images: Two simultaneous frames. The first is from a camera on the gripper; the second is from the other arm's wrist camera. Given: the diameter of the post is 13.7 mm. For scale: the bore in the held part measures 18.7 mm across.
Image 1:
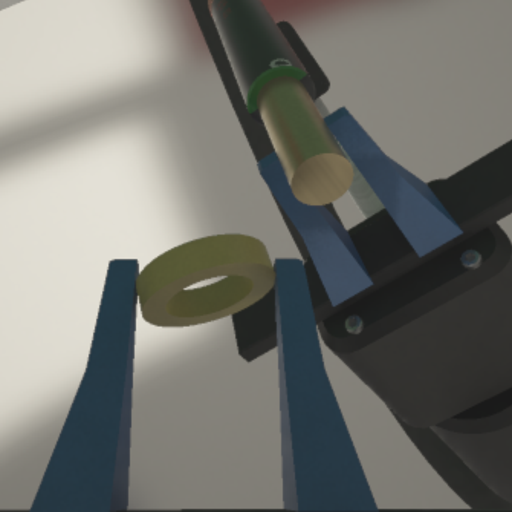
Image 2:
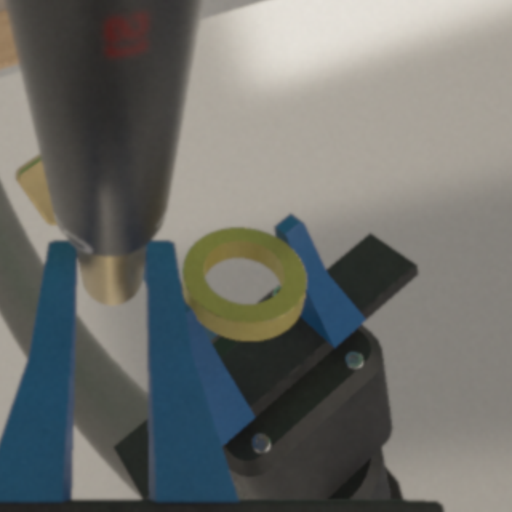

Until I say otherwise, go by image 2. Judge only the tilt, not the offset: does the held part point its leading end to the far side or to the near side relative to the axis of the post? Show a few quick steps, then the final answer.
Leading end at [243, 270]
10 mm back along its center line: [241, 297]
If it were straight, that would be at [236, 283]
The difference has a component of 12.4 px to the near side
At about 3.9 px/mm, that's 12.4 / 3.9 = 3.2 mm
Its tail end leans asin(3.2 / 10) = 19° that way, so its leading end points to the far side
Answer: Far side
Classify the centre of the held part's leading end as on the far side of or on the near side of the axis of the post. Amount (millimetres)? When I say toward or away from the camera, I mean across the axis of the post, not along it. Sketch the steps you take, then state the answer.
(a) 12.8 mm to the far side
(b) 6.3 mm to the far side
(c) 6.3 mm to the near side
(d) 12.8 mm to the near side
Image 2: leading end at [243, 270], post at [112, 274]
Image 1: leading end at [202, 268], post at [322, 180]
Let g be the gap along the axis, d the offset away from image 2's camera, and s the offset to the right in image 2
s ≈ 28.4 mm
In image 2 it looks 0.2 mm out along the axis: 0.31 g - 0.89 d + 0.33 s = 0.2
In image 1 it looks 5.9 mm out along the axis: 0.65 g - 0.68 d + 0.35 s = 5.9
Solving: g = 7.2 mm, d = 12.8 mm
Answer: a
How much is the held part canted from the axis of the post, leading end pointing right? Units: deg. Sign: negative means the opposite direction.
-11
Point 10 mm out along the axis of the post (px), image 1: [337, 209]
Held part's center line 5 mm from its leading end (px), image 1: [208, 290]
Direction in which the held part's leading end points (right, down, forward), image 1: [-0.27, -0.77, 0.58]
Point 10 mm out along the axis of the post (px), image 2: [112, 287]
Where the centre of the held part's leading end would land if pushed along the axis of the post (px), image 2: [249, 260]
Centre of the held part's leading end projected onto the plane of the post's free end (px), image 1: [198, 245]
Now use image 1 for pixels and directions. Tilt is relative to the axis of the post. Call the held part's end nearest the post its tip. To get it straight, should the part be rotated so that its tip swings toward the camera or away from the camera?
Away from the camera
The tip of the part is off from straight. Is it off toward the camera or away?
toward
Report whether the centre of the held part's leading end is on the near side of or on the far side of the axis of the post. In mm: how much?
7.5 mm to the far side
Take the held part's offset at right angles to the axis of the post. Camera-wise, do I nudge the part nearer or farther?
nearer
